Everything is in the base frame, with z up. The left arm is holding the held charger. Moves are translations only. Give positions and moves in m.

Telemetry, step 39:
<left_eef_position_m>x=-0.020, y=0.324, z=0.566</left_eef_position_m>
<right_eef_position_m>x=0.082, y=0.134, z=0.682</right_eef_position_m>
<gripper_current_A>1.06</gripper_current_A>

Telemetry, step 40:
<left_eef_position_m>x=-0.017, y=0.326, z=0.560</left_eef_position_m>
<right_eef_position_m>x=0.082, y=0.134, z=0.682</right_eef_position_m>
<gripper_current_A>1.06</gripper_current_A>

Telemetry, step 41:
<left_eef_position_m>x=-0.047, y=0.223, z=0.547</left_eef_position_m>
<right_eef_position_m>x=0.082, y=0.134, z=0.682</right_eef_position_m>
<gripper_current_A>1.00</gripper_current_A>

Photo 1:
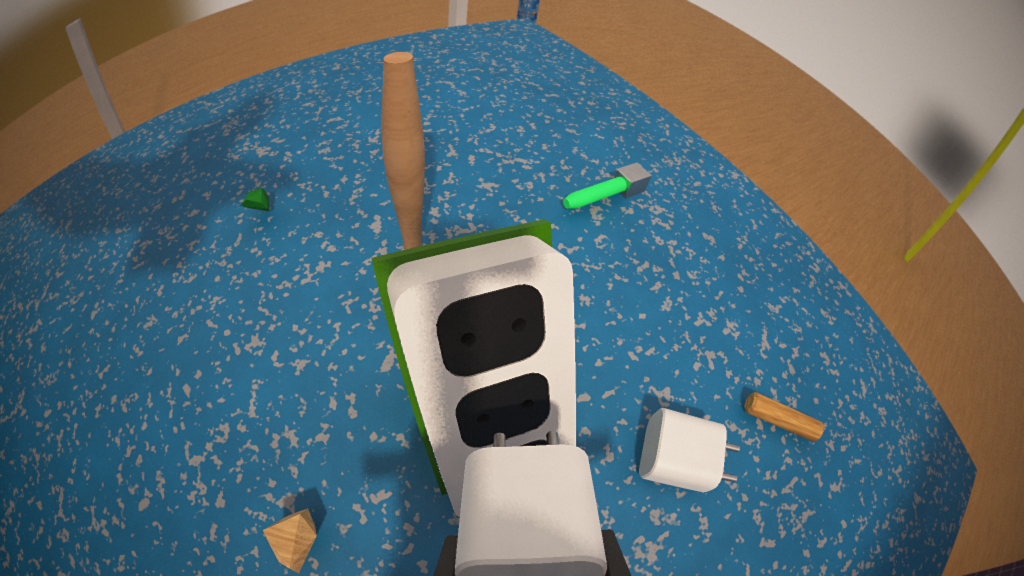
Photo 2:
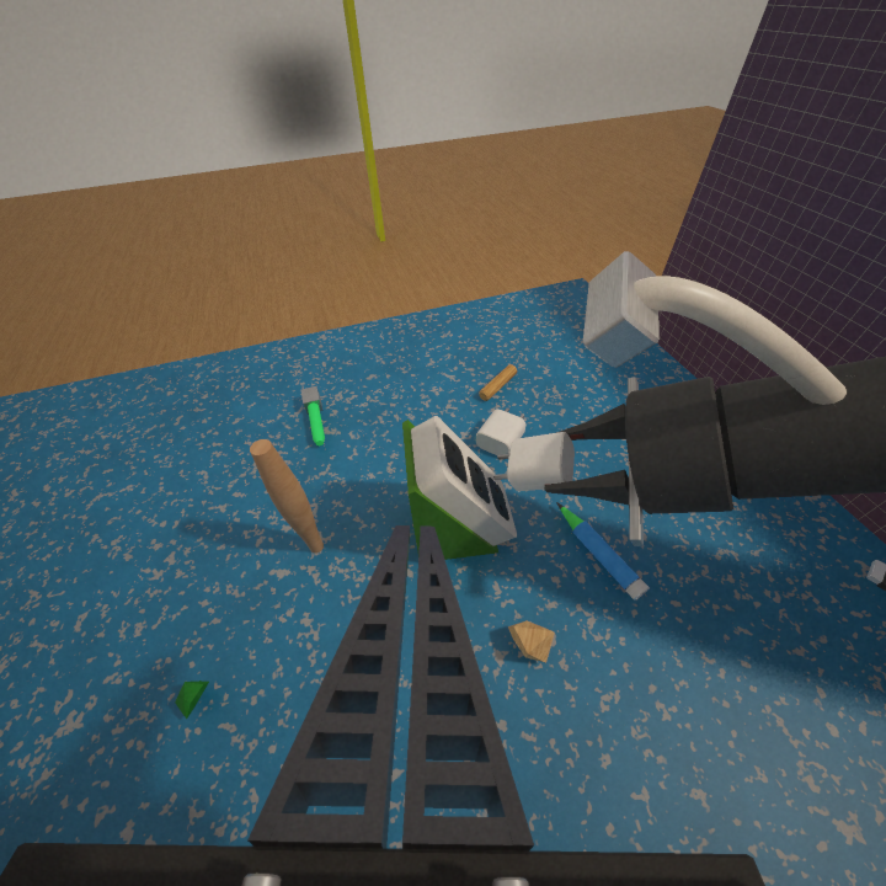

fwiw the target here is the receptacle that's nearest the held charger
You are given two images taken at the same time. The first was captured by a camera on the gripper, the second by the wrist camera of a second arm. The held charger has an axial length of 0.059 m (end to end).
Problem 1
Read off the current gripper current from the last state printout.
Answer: 1.00 A
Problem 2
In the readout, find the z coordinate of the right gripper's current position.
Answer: 0.682
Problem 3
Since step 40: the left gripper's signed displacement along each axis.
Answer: x=-0.030, y=-0.103, z=-0.013
